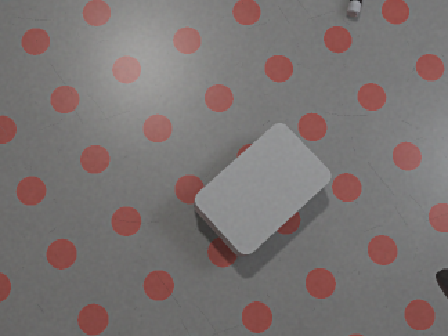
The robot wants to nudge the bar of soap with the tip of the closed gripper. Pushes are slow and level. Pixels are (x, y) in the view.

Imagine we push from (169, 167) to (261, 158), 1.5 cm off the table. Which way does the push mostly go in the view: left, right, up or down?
right

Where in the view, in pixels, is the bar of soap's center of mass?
(260, 190)

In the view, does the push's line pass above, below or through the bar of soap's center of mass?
Above it

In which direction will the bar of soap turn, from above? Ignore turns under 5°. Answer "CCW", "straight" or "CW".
CW
